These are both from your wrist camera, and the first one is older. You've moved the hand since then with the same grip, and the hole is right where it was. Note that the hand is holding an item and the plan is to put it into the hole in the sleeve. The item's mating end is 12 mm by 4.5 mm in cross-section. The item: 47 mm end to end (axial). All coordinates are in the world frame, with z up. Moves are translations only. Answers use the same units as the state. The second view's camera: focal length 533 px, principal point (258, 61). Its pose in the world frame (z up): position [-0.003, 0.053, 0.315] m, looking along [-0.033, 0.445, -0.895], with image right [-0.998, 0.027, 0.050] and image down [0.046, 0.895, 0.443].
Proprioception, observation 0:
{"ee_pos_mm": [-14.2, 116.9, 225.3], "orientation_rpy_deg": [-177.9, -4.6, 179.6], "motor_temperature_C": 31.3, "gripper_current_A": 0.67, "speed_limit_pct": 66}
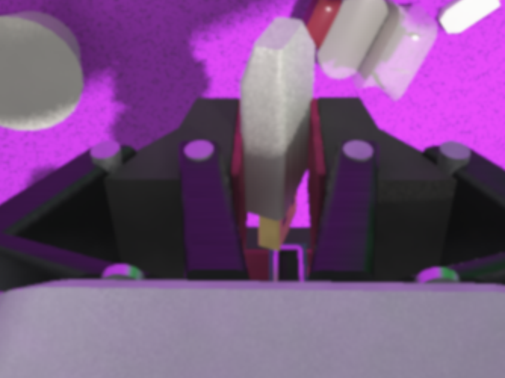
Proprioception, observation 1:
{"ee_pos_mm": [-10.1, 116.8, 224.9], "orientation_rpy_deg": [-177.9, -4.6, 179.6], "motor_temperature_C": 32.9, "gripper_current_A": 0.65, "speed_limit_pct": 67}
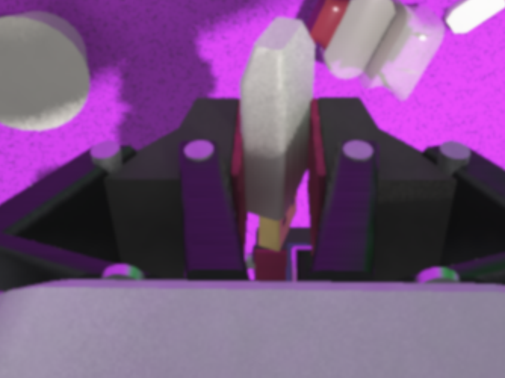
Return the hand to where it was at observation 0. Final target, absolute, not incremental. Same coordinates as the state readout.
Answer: [-14.2, 116.9, 225.3]
